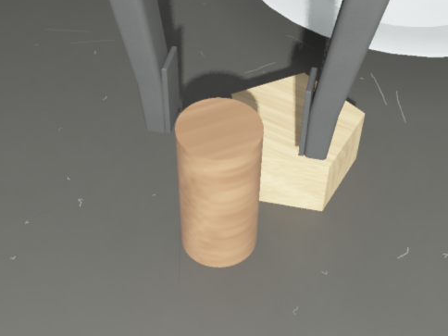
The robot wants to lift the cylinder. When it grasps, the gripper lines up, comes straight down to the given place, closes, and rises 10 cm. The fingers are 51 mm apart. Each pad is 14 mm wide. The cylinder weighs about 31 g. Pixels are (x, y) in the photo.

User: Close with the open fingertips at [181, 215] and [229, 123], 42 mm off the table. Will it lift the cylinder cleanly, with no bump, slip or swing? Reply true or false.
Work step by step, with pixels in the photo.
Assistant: Way in: clear.
The fingers overlap it by 22 mm from their tips.
Width at the pads: 31 mm
Once gripped, the pads press on it head-on.
Weight: about 31 g
Center of mass: [219, 186], 5 mm horizontally from the middle of where it's gripped
The pads can hold that.
Answer: true
